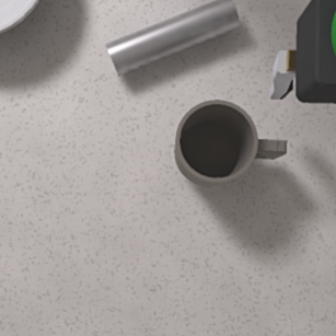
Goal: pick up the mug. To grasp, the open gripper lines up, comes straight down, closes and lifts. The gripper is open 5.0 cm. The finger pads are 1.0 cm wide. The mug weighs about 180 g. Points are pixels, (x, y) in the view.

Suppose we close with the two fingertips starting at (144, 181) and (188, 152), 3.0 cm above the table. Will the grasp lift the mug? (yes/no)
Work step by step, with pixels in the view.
Way in: clear.
The fingers overlap it by 5.1 cm from their tips.
Width at the pads: 0.4 cm
Once gripped, the pads press on it about 10° from head-on.
Weight: about 180 g
Center of mass: (218, 148), 3.9 cm horizontally from the middle of where it's gripped
The pads can hold that.
Answer: yes
